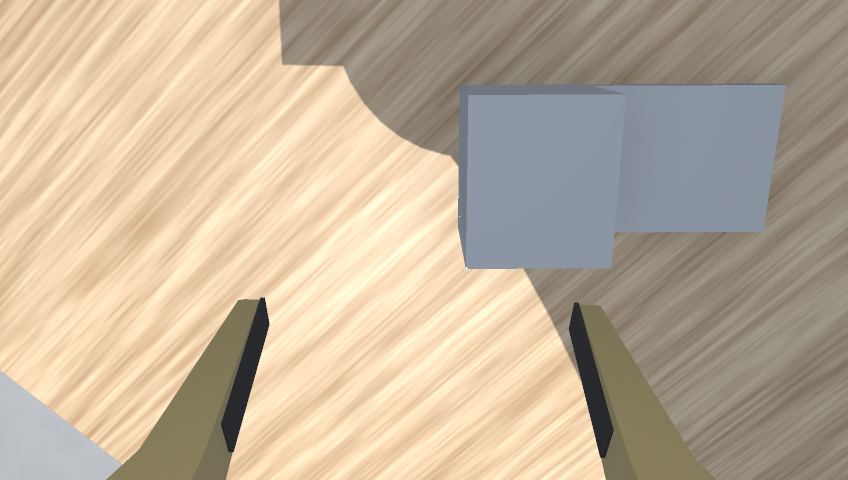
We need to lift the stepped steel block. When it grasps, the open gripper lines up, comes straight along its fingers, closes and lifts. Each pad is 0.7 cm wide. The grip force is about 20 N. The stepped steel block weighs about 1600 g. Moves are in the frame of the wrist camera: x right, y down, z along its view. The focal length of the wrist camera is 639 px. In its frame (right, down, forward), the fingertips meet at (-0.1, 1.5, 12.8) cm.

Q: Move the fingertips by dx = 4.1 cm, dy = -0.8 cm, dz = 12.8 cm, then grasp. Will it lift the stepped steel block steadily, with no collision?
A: No
